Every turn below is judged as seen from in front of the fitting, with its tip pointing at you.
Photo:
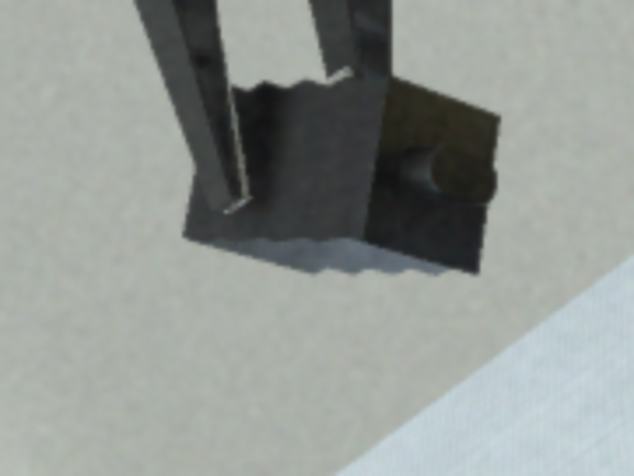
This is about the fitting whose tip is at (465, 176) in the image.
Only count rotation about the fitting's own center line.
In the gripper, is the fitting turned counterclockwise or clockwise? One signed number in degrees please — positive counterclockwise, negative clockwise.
-5
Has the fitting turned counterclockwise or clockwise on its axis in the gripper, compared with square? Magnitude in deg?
clockwise, 5°
